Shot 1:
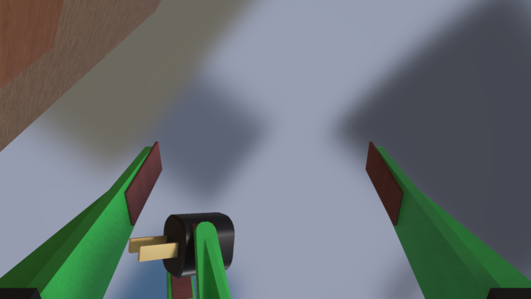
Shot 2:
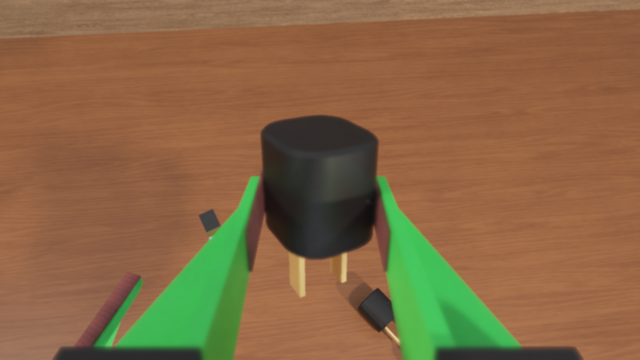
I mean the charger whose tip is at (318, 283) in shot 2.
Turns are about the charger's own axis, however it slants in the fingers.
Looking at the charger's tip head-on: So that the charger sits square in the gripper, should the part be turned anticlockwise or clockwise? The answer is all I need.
anticlockwise
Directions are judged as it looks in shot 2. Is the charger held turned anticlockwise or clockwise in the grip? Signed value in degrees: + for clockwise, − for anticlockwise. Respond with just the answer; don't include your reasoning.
-28
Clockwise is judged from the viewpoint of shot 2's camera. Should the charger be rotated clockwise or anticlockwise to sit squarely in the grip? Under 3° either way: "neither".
clockwise
